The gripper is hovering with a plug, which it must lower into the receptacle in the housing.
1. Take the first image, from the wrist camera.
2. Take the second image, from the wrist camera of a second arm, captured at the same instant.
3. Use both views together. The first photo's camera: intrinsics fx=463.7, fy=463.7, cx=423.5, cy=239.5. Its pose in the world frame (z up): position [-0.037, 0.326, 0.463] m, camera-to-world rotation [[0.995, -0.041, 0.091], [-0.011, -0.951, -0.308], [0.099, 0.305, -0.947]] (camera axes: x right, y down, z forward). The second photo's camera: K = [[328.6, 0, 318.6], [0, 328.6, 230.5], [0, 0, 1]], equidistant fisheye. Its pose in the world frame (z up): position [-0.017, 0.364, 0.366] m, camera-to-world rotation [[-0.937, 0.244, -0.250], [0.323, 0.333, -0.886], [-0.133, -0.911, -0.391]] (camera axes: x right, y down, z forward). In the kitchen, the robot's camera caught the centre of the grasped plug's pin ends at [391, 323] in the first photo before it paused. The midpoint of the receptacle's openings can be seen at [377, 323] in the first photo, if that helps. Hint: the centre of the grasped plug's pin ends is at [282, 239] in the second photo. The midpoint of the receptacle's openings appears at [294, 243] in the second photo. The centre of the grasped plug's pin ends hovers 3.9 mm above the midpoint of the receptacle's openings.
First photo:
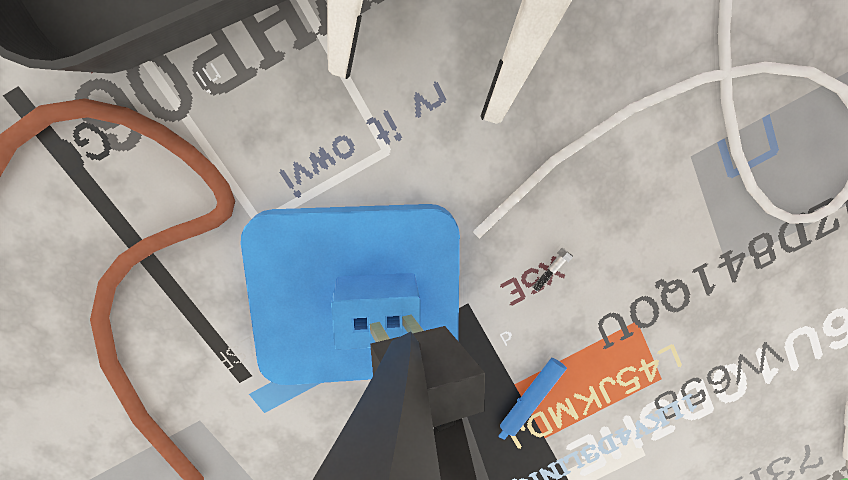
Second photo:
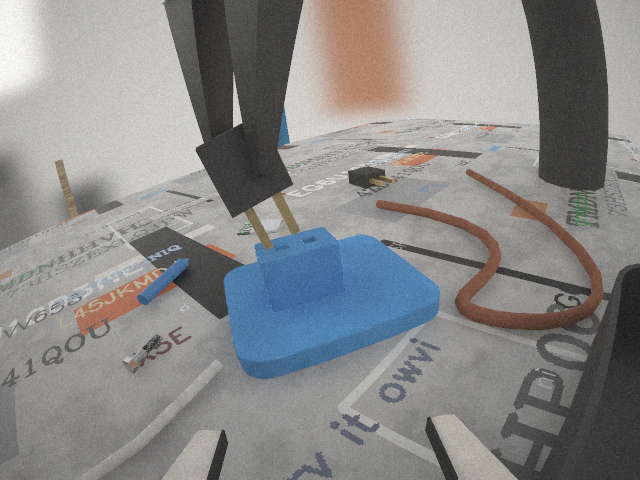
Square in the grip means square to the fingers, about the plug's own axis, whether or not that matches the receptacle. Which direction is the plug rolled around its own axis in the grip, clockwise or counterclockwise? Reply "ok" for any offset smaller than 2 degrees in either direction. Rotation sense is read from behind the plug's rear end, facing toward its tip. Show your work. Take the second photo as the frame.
Across its tip, its midline runs from [265, 249] to [299, 229]
Square in the fingers, that would run from [269, 251] to [294, 228]
So it's rolled about 28° clockwise
Final answer: Clockwise
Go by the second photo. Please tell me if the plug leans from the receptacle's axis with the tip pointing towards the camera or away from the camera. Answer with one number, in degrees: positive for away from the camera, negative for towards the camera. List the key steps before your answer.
If it were straight, the plug would be seen about 67° from end-on
It's seen about 67° from end-on
Its rear end leans 67 - 67 = 0°
Final answer: 0
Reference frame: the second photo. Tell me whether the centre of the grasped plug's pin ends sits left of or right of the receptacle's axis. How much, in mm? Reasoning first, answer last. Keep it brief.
Tip at [282, 239], receptacle at [294, 243]
Gap along the axis ≈ 3.9 mm
Pushed straight in, it lands at [283, 248]
Its miss has a component of 11.6 px left
Scale that way ≈ 2.48 px/mm
Offset = 11.6 / 2.48 = 4.7 mm
Final answer: Left, 4.7 mm
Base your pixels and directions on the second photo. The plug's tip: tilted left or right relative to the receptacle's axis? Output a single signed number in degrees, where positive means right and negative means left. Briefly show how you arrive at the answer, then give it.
Tip at [282, 239]
30 mm back along its center line: [247, 172]
If it were straight, that would be at [268, 165]
The difference has a component of 22.1 px left
At about 2.73 px/mm, that's 22.1 / 2.73 = 8.1 mm
Its rear end leans asin(8.1 / 30) = 16° that way, so its tip points right
Final answer: +16
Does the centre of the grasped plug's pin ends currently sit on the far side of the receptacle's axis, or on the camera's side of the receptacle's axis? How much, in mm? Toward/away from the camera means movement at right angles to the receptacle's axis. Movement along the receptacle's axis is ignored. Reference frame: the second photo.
Camera's side, 2.8 mm
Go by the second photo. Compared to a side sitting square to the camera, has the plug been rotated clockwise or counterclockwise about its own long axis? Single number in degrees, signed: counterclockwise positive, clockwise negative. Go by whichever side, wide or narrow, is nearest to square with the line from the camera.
+4
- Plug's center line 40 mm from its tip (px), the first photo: [434, 390]
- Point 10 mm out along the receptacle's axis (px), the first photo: [377, 337]
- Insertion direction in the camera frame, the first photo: [-0.10, -0.31, 0.95]
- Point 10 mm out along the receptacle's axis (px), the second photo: [290, 220]
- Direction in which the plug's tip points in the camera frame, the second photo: [0.39, 0.82, 0.42]
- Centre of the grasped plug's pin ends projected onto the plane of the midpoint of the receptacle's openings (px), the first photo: [390, 318]
